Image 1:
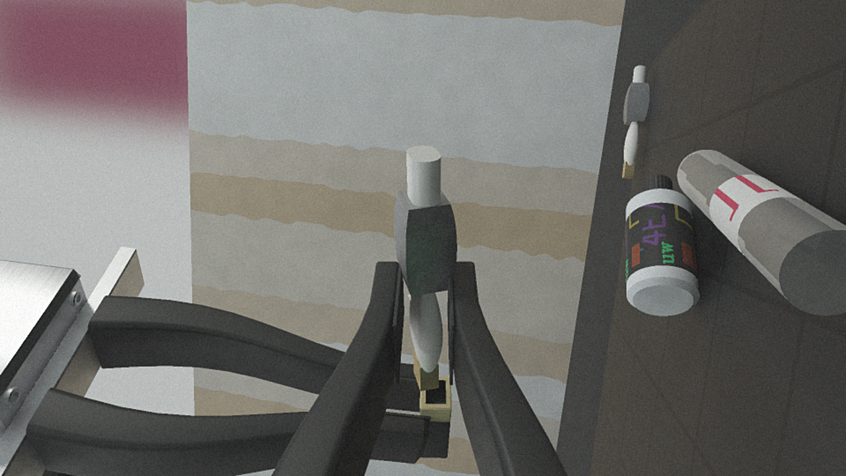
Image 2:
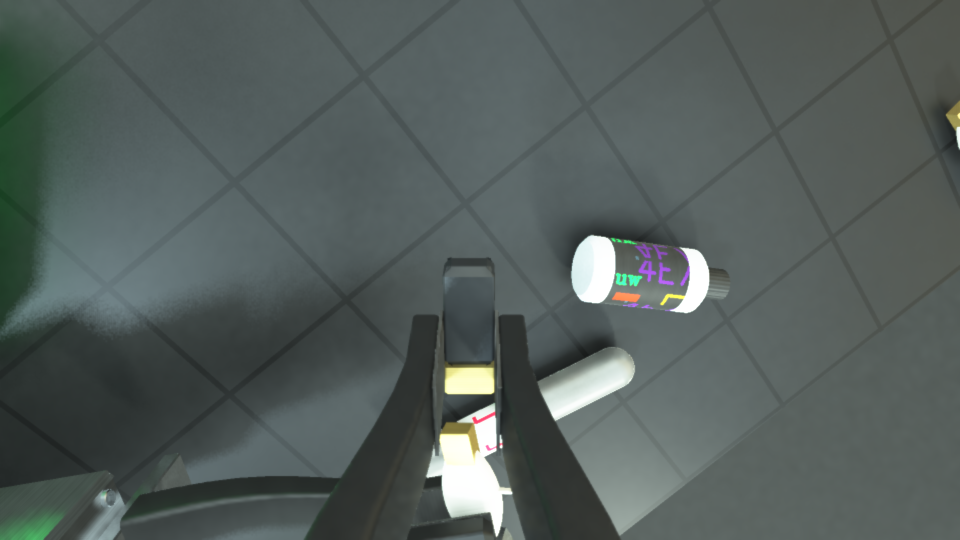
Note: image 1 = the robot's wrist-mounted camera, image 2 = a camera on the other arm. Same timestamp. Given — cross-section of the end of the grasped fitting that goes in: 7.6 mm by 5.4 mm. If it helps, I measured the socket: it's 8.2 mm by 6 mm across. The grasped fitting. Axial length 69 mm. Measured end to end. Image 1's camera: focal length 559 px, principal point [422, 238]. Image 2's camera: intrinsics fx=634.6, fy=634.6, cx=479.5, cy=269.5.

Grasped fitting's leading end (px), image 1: [426, 380]
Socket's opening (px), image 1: [435, 391]
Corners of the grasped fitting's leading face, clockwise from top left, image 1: [413, 373], [431, 369], [438, 388], [420, 391]
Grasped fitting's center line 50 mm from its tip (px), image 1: [424, 228]
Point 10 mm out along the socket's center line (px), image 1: [436, 372]
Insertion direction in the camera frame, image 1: [-0.01, 0.75, 0.66]
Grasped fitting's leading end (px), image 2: [456, 428]
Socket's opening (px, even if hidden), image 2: [469, 384]
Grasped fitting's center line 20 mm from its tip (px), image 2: [472, 495]
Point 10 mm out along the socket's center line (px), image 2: [470, 419]
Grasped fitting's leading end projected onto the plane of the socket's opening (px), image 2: [455, 390]
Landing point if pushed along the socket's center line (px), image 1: [425, 401]
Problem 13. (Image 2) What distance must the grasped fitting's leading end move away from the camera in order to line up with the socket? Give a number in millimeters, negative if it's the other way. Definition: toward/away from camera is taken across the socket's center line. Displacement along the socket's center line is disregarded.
3.0
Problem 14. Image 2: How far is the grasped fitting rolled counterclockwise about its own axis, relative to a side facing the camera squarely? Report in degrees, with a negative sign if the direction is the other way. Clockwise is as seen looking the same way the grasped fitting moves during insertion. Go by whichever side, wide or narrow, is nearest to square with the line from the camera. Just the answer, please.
25
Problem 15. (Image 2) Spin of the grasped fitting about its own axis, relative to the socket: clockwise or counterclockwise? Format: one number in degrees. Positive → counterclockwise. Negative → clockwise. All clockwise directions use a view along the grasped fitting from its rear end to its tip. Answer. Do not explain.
16
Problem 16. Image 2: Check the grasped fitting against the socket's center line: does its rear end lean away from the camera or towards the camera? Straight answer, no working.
Towards
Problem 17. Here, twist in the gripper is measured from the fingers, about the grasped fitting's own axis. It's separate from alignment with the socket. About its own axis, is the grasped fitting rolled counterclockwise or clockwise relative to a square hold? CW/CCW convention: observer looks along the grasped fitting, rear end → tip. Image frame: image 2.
Counterclockwise
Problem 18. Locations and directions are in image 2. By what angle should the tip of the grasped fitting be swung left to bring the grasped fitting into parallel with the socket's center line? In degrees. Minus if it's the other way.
-11
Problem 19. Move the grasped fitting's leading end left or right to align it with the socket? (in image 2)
Right
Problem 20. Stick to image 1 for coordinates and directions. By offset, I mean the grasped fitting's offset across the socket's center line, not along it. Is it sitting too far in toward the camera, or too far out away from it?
Too far in toward the camera
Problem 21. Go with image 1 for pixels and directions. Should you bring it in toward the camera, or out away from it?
Out away from it
